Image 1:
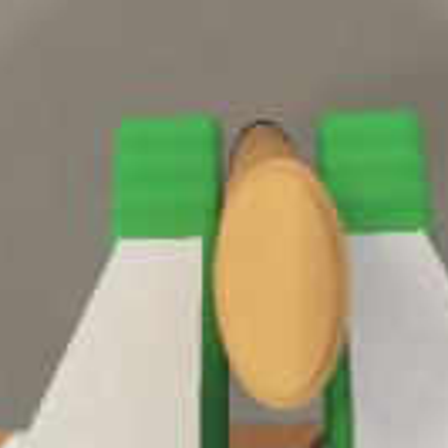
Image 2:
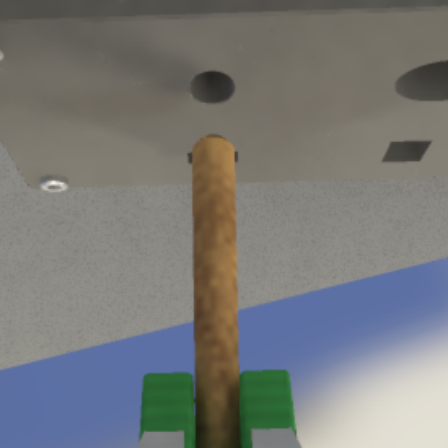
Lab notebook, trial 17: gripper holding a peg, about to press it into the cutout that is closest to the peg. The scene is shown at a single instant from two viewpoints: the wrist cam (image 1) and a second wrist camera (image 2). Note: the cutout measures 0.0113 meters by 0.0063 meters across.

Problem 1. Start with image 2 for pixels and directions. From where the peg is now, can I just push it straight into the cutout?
Yes. It's lined up and straight, so slide it straight in.
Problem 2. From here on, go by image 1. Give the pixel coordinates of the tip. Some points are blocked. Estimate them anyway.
(264,189)
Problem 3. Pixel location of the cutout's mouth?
(264,185)
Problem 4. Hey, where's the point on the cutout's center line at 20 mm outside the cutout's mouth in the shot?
(264,199)
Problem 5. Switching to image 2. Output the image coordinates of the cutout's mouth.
(211,88)
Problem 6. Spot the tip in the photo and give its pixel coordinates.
(213,146)
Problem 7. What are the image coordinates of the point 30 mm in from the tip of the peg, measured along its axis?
(216,360)
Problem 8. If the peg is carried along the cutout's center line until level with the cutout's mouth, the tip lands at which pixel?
(211,89)
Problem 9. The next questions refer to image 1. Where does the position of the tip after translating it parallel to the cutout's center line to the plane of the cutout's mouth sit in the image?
(265,184)
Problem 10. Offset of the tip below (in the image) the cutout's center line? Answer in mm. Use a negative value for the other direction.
-0.1
